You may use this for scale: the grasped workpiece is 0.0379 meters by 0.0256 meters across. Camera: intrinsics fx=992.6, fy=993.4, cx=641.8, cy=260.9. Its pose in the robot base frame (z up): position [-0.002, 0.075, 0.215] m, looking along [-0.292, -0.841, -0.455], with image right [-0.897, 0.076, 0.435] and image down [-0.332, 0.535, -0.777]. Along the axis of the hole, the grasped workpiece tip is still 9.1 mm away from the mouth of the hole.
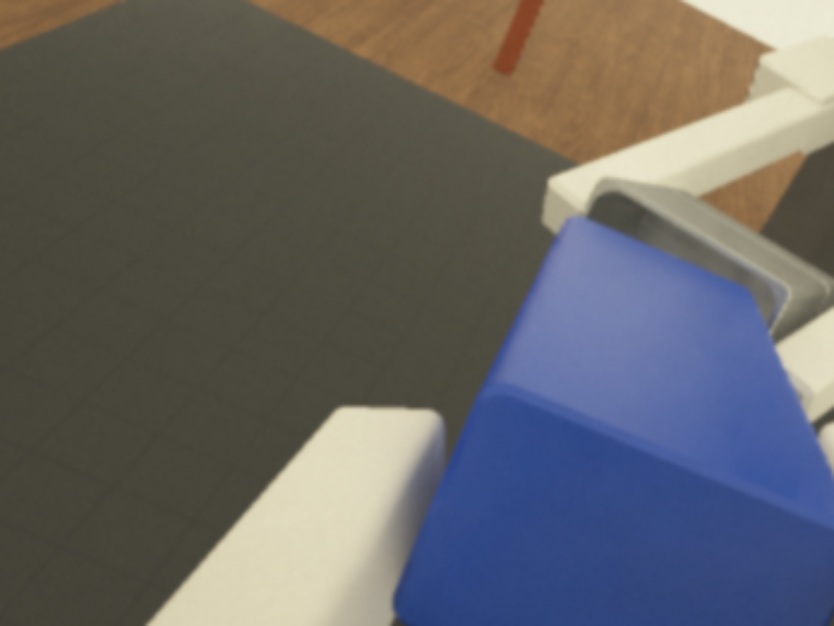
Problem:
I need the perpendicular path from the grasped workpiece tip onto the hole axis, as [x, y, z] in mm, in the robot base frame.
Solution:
[0.7, -0.9, 1.0]

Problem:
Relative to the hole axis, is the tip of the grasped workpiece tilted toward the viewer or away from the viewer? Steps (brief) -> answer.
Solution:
Tip at [635, 312]
50 mm back along its center line: [632, 403]
If it were straight, that would be at [490, 329]
The difference has a component of 116.7 px toward the viewer
At about 6.32 px/mm, that's 116.7 / 6.32 = 18.5 mm
Its rear end leans asin(18.5 / 50) = 22° that way, so its tip points away from the viewer
Answer: away

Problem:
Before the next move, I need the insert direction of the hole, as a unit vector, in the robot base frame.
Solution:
[-0.63, -0.74, -0.24]

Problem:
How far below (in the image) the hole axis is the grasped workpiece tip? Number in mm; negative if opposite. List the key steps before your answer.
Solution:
Tip at [635, 312], hole at [653, 303]
Gap along the axis ≈ 9.1 mm
Pushed straight in, it lands at [654, 310]
Its miss has a component of 7.6 px toward the bottom of the picture
Scale that way ≈ 5.13 px/mm
Offset = 7.6 / 5.13 = 1.5 mm
Answer: +1.5

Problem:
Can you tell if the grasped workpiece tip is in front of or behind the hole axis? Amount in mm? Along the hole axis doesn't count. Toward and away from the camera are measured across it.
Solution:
in front, 0.1 mm

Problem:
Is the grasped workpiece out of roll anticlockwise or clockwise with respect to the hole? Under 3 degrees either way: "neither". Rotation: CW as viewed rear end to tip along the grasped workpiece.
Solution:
anticlockwise

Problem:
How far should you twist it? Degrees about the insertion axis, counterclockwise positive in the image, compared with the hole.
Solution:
-4

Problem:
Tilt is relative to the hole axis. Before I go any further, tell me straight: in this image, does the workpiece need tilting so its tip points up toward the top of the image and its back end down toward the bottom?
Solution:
No

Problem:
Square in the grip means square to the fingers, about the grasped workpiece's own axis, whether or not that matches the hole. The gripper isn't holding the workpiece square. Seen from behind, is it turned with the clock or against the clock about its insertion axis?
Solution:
It's turned with the clock.

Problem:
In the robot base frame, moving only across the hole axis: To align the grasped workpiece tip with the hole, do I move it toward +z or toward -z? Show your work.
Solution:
Move toward the bottom of the picture ≈ -1.5 mm, along [-0.41, 0.58, -0.71]
Move away from the viewer ≈ 0.1 mm, along [0.66, -0.35, -0.67]
z: -1.5 × -0.71 + 0.1 × -0.67 = 1.0 mm
Answer: +z
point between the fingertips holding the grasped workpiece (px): [630, 465]
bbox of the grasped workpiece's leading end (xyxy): [521, 215, 751, 406]
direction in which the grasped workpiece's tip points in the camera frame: [0.00, -0.20, 0.98]
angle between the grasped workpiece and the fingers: 0 degrees
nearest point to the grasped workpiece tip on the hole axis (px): [634, 305]
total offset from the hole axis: 1.5 mm
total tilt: 26 degrees
